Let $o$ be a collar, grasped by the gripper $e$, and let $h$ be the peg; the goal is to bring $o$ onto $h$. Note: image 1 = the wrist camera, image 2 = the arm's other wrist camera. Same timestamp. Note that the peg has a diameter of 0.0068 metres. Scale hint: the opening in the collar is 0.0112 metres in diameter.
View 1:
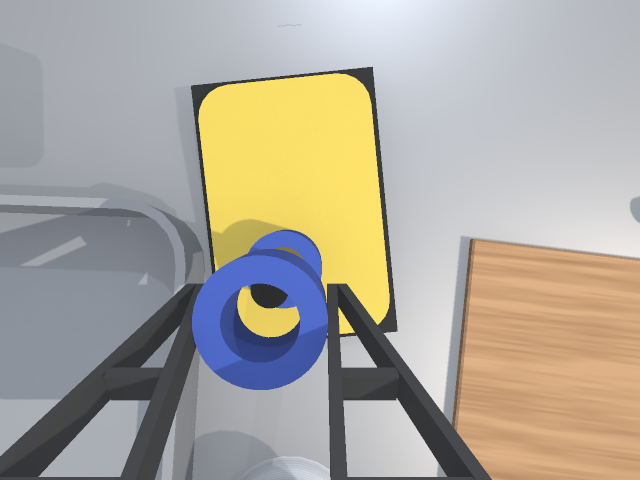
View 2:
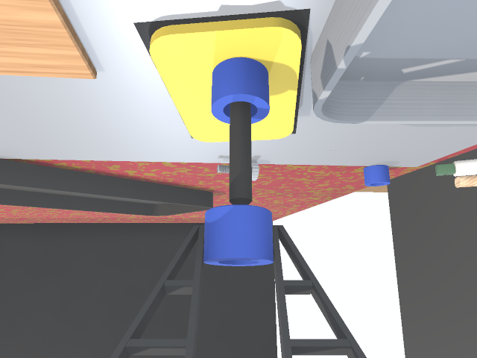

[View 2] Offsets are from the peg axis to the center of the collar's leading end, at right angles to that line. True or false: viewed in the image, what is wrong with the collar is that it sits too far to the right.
False

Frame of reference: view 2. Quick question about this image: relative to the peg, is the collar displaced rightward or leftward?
It's displaced leftward.

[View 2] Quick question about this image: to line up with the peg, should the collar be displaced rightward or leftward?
It should be displaced rightward.

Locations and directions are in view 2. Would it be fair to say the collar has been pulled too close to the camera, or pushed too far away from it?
pulled

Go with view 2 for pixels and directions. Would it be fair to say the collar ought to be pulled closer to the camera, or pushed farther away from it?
pushed

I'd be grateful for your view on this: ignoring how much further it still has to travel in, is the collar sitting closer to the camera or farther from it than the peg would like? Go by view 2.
closer
